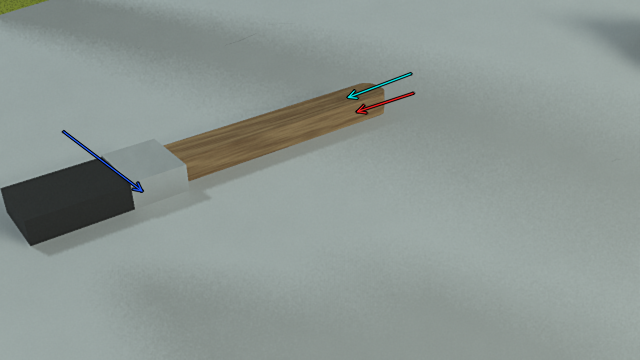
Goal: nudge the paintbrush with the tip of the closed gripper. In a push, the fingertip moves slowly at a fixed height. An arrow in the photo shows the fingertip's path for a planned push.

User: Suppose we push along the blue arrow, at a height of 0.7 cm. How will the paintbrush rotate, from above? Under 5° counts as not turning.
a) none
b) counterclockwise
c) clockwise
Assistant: b

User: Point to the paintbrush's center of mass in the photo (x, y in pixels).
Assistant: [194, 156]
